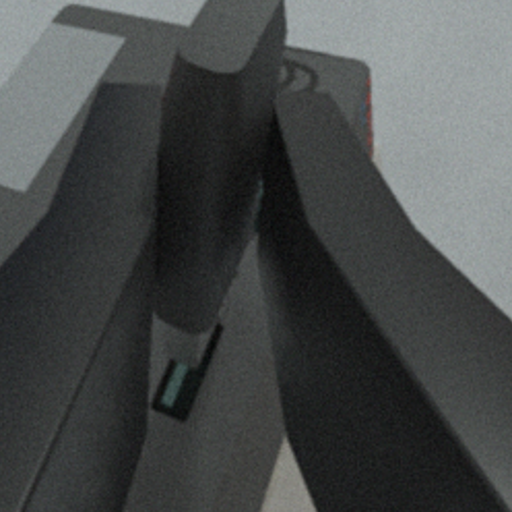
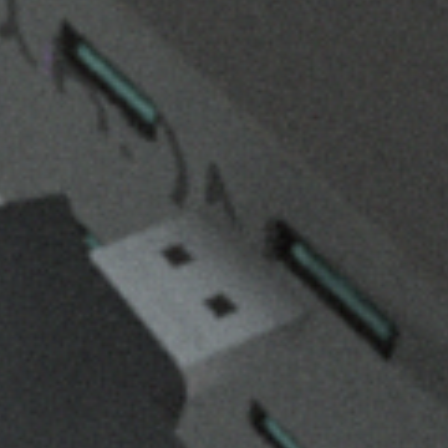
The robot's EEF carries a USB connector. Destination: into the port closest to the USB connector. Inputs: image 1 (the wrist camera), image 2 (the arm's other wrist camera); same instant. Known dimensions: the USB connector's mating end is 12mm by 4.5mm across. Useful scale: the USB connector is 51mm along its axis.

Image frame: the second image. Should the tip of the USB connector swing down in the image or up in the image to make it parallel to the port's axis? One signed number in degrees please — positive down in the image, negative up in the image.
-9

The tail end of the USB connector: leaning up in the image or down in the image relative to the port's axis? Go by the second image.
up

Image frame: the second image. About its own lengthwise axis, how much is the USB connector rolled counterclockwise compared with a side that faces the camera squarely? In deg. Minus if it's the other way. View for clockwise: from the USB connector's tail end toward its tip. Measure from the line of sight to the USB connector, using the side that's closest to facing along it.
31

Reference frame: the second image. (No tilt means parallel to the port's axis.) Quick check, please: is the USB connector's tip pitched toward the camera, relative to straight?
No

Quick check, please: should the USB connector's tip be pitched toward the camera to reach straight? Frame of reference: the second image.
Yes

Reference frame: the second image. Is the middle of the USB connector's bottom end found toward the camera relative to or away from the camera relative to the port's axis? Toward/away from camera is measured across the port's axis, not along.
away

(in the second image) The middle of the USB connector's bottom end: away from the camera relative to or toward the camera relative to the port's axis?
away

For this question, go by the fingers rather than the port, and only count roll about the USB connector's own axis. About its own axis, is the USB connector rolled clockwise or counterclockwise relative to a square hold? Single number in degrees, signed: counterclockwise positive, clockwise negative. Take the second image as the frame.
-23
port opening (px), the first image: (187, 365)
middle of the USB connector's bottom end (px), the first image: (198, 319)
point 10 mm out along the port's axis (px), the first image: (174, 323)
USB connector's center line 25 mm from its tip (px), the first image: (212, 198)
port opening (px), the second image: (333, 289)
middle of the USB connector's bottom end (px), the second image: (256, 273)
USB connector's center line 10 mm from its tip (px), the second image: (142, 322)
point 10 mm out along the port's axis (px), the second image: (222, 362)
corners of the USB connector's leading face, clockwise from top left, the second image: (214, 199), (315, 309), (299, 349), (202, 240)
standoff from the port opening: 3.2 mm
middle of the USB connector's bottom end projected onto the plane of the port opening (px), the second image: (291, 250)
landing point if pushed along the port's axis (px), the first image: (201, 332)

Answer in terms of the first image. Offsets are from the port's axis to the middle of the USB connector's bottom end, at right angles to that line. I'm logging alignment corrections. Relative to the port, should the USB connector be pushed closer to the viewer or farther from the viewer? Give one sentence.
It should be pushed closer to the viewer.

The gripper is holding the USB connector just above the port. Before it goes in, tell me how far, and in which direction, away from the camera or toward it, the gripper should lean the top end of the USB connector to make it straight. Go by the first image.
4 degrees, away from the camera

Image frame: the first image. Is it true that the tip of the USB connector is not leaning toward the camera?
Yes
